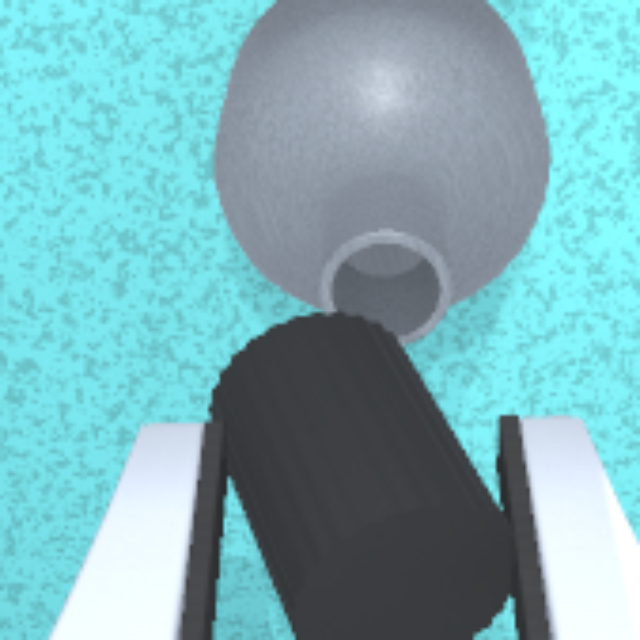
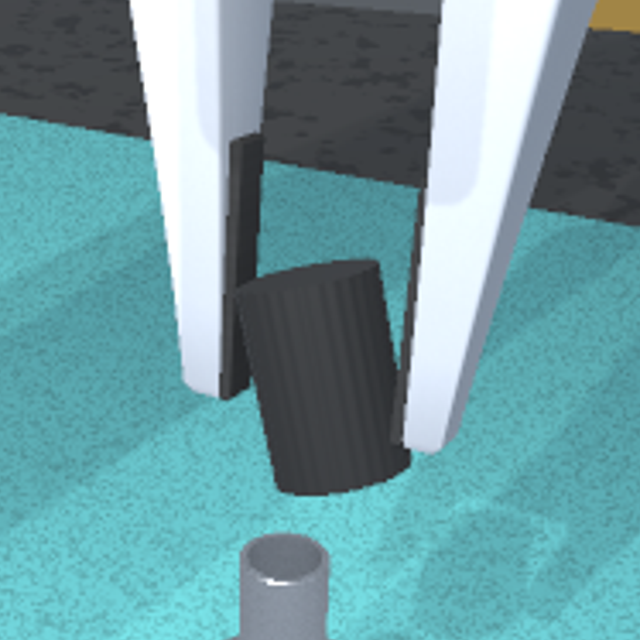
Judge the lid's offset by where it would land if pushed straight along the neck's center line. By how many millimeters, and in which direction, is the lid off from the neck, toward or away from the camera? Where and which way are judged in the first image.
4 mm away from the camera
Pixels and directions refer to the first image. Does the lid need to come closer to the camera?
Yes.
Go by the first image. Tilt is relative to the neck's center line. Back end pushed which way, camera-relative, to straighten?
Toward the camera.
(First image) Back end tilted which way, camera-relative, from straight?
Away from the camera.
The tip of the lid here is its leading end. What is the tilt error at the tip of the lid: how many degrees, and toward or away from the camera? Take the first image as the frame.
8° toward the camera
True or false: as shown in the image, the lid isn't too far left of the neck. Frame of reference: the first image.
False
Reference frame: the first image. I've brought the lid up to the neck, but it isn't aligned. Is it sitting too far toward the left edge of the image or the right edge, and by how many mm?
The left edge, 7 mm
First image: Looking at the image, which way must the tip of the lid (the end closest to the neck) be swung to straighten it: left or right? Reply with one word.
right
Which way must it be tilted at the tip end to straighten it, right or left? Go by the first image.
right
